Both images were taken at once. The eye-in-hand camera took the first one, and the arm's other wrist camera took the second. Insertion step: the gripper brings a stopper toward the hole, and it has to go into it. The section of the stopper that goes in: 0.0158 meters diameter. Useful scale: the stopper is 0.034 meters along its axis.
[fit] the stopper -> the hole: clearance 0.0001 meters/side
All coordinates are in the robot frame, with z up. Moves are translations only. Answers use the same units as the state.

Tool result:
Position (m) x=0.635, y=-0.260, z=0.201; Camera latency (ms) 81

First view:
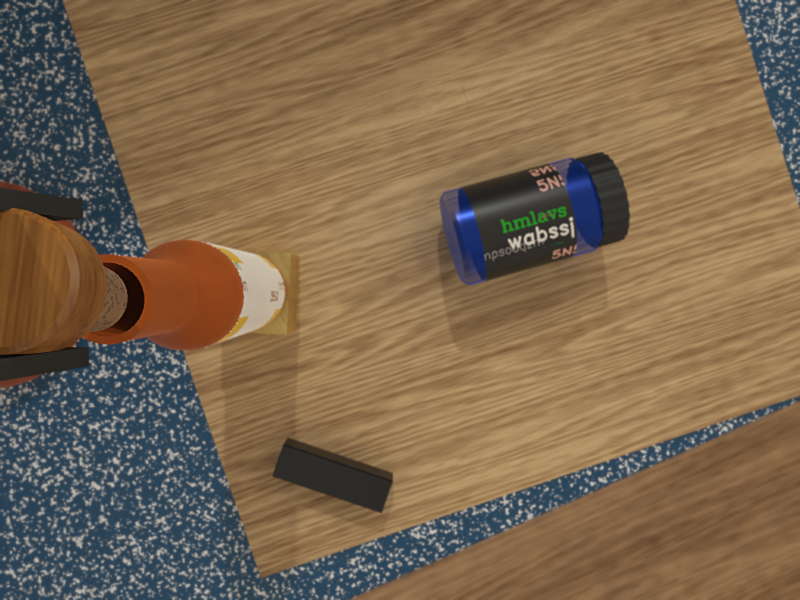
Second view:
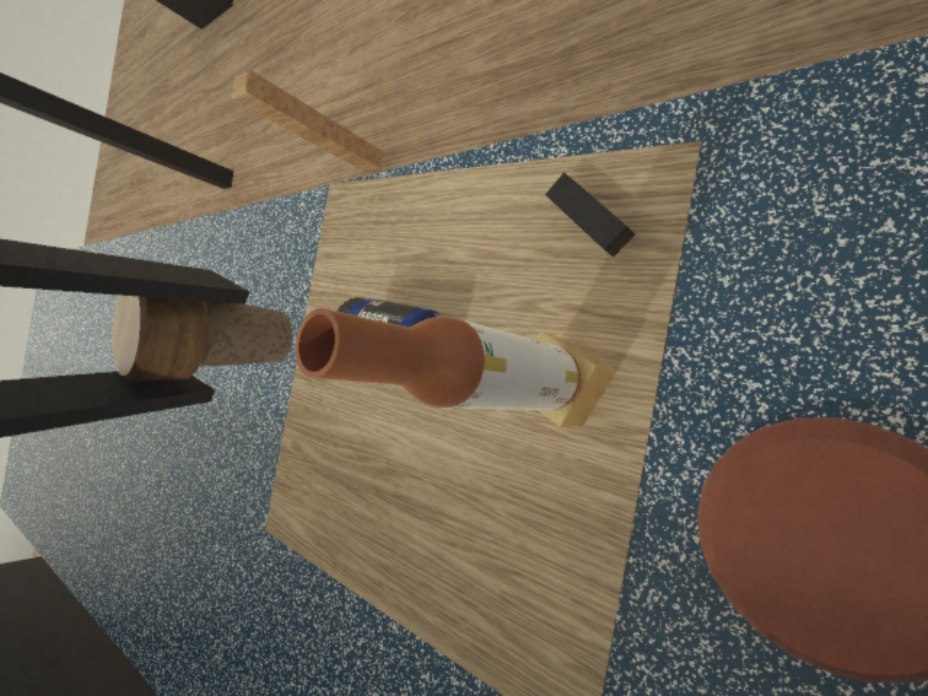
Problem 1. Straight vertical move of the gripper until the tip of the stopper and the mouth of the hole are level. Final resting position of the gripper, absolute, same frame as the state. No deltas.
x=0.635, y=-0.260, z=0.191

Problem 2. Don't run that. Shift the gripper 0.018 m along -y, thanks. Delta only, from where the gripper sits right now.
x=0.000, y=-0.018, z=0.000
